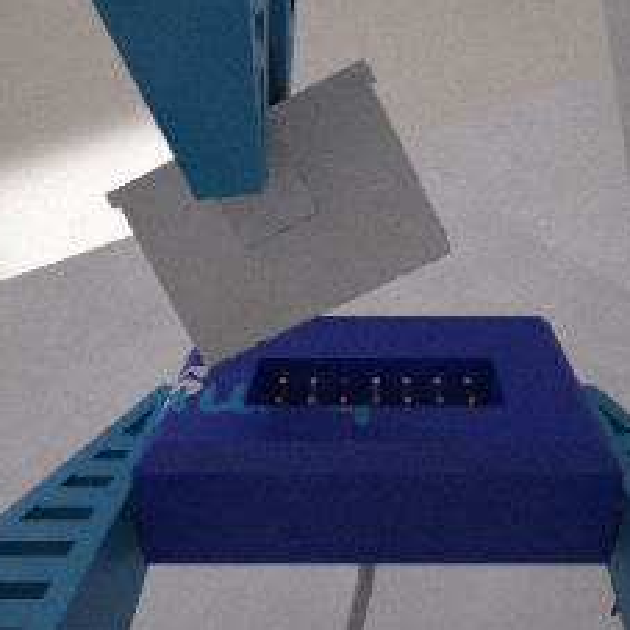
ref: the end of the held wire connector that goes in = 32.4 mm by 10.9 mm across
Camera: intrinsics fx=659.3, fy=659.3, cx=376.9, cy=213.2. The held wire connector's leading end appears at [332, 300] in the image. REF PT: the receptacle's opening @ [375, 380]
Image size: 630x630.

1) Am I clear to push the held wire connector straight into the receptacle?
No. Tilt the held wire connector's rear end 26 degrees right and 15 degrees towards the camera, pivoting on its leading end. Move the held wire connector 5.4 mm right and 0.6 mm away from the camera. Then guide it straight in.
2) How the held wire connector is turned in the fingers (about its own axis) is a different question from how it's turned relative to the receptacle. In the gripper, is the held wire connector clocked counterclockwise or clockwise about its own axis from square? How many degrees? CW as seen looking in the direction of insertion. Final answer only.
counterclockwise, 3 degrees
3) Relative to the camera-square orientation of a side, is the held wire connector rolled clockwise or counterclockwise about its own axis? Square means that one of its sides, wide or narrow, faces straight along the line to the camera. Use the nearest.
clockwise
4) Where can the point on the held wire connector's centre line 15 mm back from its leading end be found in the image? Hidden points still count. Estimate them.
[277, 193]
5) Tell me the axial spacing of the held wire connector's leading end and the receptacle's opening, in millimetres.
12.2 mm
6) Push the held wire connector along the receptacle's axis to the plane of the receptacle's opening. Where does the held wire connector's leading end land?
[335, 384]
